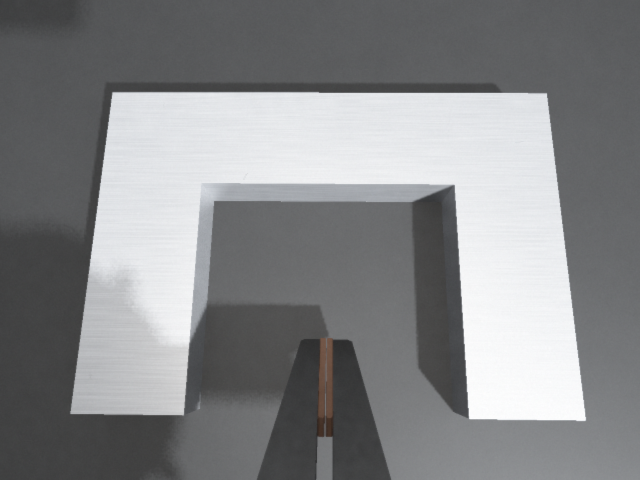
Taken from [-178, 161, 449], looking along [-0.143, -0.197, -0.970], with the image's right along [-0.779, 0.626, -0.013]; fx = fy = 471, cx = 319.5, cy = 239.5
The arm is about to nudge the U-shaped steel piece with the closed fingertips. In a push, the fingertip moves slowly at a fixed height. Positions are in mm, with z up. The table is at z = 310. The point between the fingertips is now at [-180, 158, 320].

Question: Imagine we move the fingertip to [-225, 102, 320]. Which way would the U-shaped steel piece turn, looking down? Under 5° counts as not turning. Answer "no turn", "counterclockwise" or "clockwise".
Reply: no turn

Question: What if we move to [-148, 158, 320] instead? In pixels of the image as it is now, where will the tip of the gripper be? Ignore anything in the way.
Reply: [228, 428]

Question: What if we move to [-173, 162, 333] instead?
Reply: [312, 377]

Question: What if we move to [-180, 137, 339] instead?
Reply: [268, 272]
